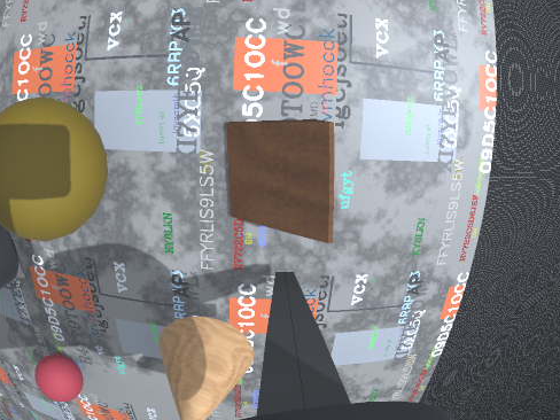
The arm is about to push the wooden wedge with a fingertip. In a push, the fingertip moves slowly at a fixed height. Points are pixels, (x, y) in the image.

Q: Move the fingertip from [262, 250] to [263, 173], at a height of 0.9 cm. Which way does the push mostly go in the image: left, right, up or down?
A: up

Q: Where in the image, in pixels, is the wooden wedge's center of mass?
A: [287, 173]

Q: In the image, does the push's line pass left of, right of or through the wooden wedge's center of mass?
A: Left of it

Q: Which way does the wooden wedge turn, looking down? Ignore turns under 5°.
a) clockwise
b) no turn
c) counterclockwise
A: a
